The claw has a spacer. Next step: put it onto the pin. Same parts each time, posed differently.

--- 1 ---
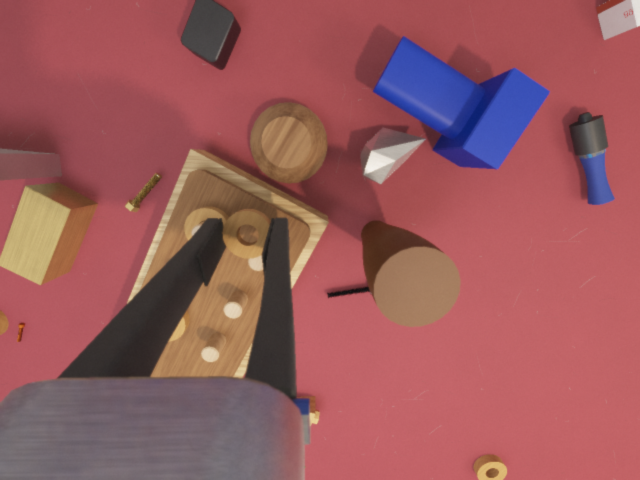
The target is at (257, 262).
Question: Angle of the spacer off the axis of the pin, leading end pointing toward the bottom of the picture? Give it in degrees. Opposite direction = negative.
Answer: 0
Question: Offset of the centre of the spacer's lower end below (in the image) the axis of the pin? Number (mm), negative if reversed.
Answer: -21.8
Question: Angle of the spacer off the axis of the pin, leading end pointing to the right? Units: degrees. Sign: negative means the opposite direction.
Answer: 0
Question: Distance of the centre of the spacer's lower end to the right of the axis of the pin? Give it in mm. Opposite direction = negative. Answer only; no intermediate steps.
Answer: -3.6
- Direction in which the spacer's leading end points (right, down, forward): [-0.01, -0.26, 0.96]

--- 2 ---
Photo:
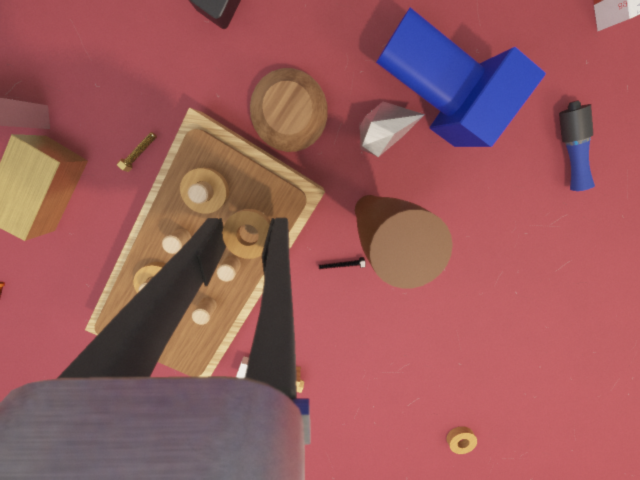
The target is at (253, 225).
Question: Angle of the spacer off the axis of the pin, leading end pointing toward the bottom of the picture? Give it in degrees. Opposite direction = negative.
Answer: +2
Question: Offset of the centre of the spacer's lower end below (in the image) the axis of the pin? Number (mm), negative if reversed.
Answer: +2.5
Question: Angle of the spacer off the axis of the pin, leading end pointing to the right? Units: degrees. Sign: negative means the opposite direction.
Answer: +2
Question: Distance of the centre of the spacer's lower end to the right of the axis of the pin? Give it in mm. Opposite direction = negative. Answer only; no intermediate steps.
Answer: -0.9
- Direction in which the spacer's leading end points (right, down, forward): [-0.01, -0.26, 0.97]
